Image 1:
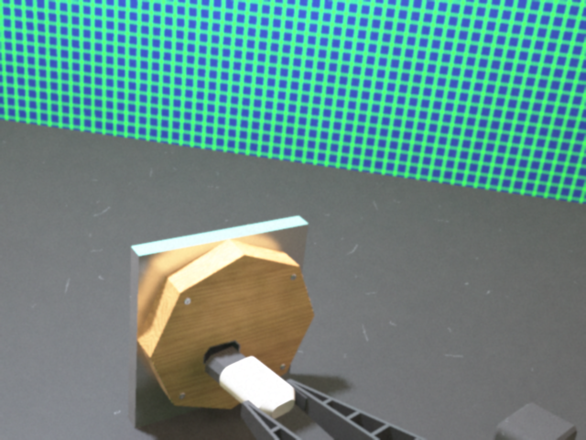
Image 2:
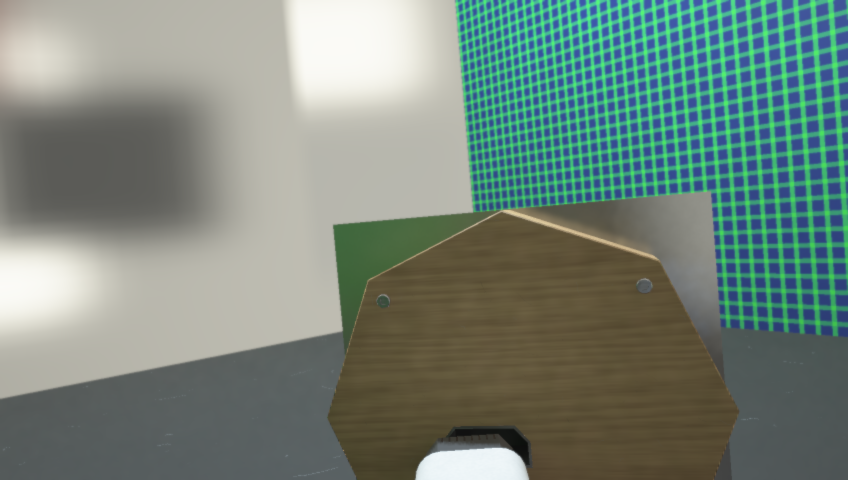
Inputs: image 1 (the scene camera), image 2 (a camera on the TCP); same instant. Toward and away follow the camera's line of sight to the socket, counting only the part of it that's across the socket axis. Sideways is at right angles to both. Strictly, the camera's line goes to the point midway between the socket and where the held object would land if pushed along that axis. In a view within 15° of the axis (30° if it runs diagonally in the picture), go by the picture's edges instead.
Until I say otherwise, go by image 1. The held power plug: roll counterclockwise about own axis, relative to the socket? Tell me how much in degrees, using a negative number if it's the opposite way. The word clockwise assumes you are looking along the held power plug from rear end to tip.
0
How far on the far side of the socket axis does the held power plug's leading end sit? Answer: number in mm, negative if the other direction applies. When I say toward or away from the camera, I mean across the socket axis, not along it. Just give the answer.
-2.2
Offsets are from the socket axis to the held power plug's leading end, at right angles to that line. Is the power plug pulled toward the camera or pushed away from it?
pulled
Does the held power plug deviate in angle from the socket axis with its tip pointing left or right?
Left
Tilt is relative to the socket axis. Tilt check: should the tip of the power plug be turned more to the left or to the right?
right
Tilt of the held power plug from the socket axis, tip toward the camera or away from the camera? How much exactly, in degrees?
Toward, 7°
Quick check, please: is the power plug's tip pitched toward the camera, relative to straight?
Yes
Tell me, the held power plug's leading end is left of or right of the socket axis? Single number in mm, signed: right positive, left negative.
-3.2
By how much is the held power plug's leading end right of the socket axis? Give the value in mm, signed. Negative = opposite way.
-3.2
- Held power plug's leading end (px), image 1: (220, 357)
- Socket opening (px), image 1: (222, 351)
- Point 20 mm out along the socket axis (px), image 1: (237, 369)
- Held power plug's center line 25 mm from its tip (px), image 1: (246, 379)
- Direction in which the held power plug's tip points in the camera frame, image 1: [-0.68, -0.40, 0.62]
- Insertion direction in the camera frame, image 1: [-0.52, -0.42, 0.74]
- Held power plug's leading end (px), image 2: (469, 453)
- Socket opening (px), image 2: (485, 446)
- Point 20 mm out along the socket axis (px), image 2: (474, 473)
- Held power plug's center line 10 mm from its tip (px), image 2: (470, 467)
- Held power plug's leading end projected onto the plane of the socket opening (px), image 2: (472, 447)
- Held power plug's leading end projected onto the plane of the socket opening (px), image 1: (216, 352)
